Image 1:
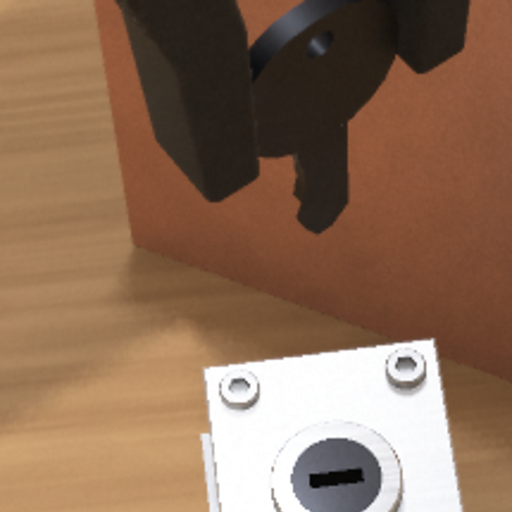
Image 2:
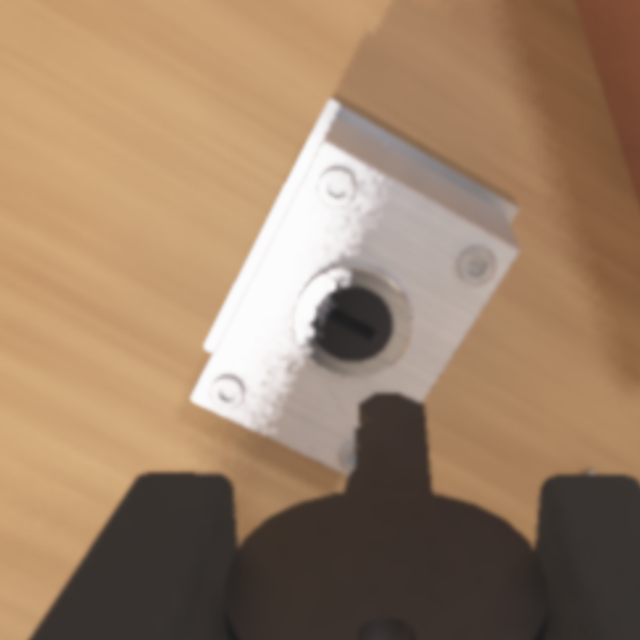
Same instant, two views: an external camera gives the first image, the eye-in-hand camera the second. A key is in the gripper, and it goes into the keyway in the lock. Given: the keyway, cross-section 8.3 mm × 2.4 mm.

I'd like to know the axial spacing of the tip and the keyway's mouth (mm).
51.7 mm
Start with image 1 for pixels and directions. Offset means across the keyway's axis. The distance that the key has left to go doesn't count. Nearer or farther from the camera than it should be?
farther
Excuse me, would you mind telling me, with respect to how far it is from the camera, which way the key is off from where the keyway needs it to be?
Too far from the camera
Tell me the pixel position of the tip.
(320, 224)
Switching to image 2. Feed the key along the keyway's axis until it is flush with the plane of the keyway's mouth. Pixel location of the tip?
(393, 262)
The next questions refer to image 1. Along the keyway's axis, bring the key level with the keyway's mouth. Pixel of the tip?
(330, 404)
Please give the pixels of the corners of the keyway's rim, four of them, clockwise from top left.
(308, 474), (362, 467), (364, 482), (310, 488)
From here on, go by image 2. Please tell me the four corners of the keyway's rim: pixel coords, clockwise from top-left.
(334, 307), (377, 329), (370, 341), (327, 319)
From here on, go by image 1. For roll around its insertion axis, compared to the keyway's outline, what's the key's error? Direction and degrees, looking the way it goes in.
Counterclockwise 29°
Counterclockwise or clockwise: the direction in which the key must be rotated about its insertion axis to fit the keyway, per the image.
clockwise
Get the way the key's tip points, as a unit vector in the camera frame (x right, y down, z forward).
[0.08, 0.42, 0.90]
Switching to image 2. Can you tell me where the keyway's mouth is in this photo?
(352, 324)
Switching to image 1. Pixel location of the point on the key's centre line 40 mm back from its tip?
(311, 35)
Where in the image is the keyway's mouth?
(336, 478)
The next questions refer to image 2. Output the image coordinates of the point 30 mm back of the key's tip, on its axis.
(386, 566)
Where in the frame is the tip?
(386, 401)
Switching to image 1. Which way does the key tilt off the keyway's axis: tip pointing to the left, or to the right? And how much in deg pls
0 degrees
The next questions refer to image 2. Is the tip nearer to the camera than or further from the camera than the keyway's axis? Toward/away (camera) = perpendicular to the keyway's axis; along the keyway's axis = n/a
nearer
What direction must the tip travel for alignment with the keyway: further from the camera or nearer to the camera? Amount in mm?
further, 11.6 mm
